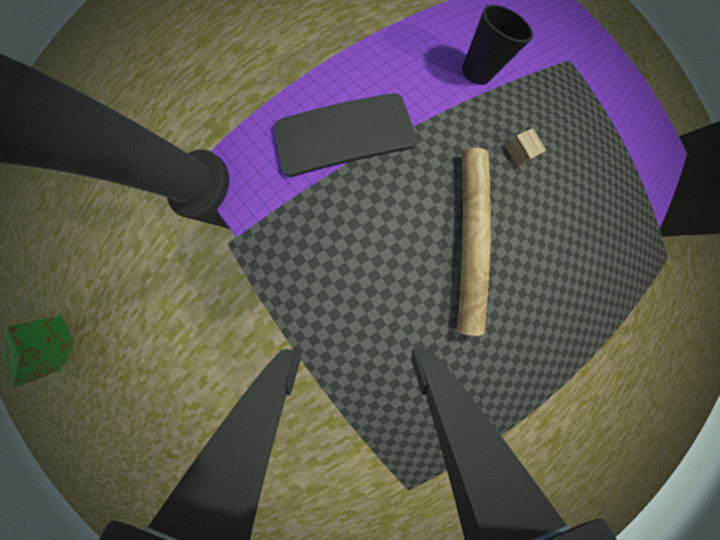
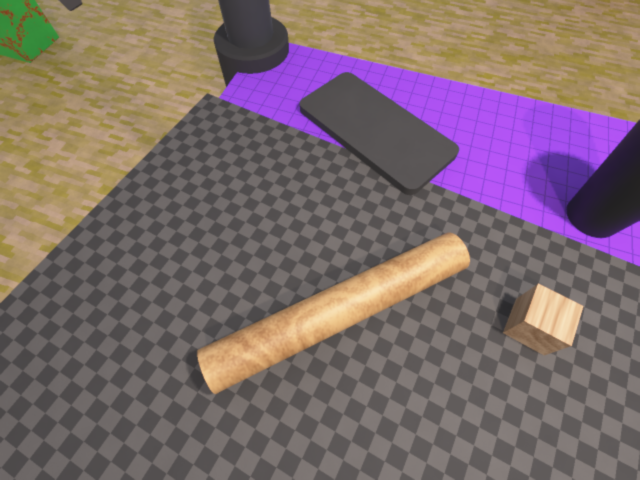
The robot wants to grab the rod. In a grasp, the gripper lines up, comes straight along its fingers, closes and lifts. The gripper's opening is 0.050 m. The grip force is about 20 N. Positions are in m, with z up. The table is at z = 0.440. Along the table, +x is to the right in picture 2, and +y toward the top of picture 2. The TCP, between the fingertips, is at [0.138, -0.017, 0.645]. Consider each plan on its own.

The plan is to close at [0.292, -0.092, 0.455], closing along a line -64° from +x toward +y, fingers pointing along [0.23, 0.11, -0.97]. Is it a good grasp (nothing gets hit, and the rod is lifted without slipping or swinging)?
Yes.

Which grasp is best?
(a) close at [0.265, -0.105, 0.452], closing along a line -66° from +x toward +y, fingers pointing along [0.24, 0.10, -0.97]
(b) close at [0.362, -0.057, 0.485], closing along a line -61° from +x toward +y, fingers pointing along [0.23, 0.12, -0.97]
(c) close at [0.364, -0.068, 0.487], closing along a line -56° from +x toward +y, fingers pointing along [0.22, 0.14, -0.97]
(a)

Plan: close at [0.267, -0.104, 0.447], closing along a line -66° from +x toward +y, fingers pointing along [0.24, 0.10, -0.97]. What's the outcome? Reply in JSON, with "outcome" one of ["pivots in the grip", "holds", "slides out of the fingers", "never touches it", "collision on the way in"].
{"outcome": "holds"}

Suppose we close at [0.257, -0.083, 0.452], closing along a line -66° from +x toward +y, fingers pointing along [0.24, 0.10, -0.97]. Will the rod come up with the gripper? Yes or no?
No

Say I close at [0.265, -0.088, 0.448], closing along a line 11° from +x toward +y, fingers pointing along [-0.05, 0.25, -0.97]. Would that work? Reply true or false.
false

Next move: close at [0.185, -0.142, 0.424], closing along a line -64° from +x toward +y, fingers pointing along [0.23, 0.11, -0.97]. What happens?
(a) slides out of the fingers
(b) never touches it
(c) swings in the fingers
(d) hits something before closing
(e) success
d

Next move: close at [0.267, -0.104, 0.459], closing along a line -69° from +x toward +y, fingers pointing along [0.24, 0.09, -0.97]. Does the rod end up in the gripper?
Yes.

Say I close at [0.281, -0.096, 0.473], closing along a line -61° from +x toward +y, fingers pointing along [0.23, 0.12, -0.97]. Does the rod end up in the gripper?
No.
